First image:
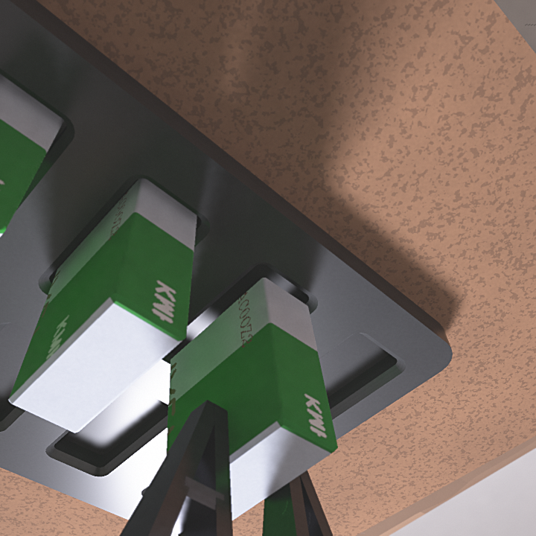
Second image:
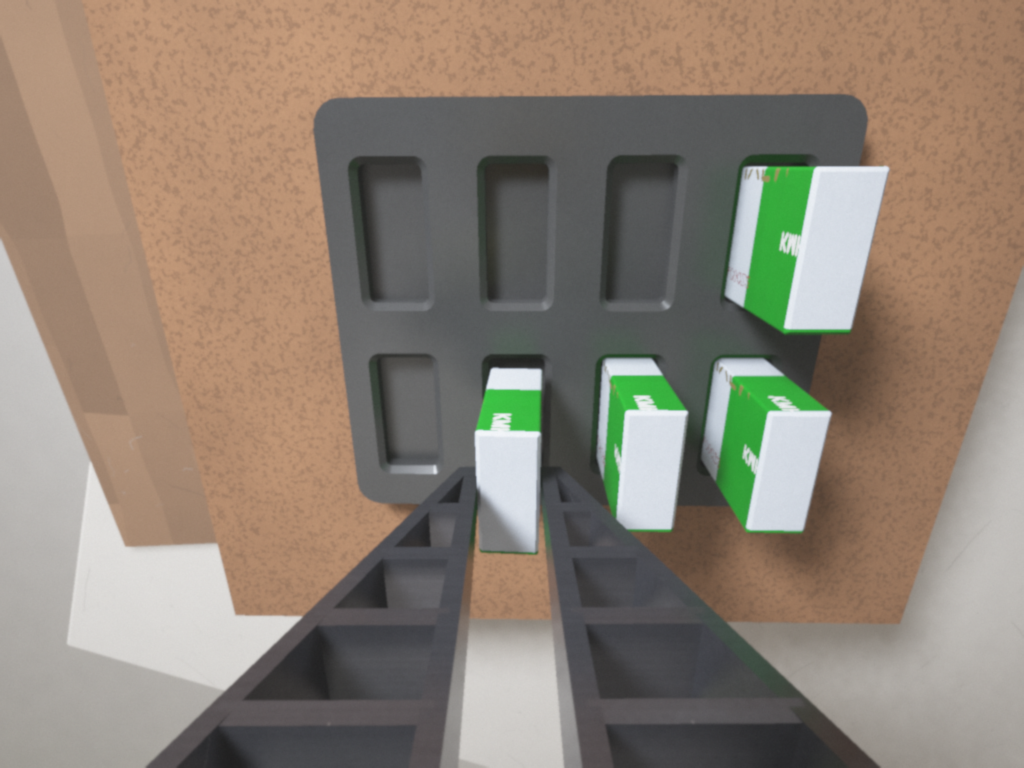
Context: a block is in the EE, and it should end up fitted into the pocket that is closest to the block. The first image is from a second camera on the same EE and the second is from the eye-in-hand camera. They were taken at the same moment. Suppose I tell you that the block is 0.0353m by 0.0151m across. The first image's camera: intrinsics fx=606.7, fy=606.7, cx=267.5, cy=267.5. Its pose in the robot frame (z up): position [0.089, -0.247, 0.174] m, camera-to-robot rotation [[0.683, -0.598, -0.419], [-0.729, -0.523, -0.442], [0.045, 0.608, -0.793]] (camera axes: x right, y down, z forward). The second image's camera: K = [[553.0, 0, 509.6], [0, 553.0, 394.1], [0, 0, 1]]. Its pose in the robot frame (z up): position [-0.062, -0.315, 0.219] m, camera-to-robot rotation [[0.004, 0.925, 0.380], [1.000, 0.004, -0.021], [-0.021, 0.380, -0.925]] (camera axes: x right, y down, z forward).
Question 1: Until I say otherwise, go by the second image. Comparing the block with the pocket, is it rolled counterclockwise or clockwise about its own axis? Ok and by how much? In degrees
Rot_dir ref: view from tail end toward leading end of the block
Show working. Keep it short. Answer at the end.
Across its leading end, its midline runs from (495, 420) to (538, 421)
Matched to the pocket, that would run from (495, 420) to (538, 421)
So it's rolled about 0°
So: 0°
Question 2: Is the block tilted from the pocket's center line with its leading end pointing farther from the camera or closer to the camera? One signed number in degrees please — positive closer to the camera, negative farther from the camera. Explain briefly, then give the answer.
If it were straight, the block would be seen about 25° from end-on
It's seen about 27° from end-on
Its tail end leans 27 - 25 = 2° farther from the camera, so its leading end points closer to the camera
So: 2
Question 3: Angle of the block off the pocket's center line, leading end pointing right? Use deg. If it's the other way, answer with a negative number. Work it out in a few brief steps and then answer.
Leading end at (516, 421)
30 mm back along its center line: (511, 472)
If it were straight, that would be at (515, 470)
The difference has a component of 4.5 px left
At about 3.84 px/mm, that's 4.5 / 3.84 = 1.2 mm
Its tail end leans asin(1.2 / 30) = 2° that way, so its leading end points right
So: 2
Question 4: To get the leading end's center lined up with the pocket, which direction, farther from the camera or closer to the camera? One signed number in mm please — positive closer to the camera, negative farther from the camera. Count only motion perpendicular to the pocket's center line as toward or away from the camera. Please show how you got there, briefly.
The second image: leading end at (516, 421), pocket at (516, 416)
The first image: leading end at (237, 332), pocket at (235, 329)
Let g be the gap along the axis, d the offset away from the second image's camera, and s the offset to the right in the second image
s ≈ 0.0 mm
In the second image it looks 1.3 mm out along the axis: 0.42 g + 0.91 d = 1.3
In the first image it looks 0.8 mm out along the axis: 0.68 g - 0.54 d - 0.49 s = 0.8
Solving: g = 1.7 mm, d = 0.6 mm
So: 0.6
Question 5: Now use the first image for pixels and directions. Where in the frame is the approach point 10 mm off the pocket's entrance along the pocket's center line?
(235, 358)
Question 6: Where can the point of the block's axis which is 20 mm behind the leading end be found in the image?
(242, 394)
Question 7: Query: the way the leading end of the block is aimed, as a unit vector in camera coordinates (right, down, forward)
[-0.09, -0.61, 0.78]
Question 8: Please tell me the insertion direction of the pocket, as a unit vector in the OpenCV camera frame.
[-0.05, -0.61, 0.79]
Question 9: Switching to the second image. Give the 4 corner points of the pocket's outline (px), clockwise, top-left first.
(487, 360), (545, 360), (543, 469), (490, 469)
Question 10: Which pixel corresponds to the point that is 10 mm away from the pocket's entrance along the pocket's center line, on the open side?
(516, 431)
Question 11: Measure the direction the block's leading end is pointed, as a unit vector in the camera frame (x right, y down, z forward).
[0.06, -0.40, 0.91]
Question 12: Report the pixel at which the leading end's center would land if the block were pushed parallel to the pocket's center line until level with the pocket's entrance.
(516, 418)
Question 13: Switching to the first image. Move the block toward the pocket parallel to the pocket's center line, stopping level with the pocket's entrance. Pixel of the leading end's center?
(237, 327)
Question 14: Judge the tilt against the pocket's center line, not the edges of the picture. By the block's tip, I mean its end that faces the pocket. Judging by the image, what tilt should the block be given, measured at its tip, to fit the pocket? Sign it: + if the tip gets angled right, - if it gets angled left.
3°
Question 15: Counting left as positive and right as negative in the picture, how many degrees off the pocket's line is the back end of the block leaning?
-3°
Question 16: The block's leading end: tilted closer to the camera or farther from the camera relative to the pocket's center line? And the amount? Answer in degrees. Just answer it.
1° closer
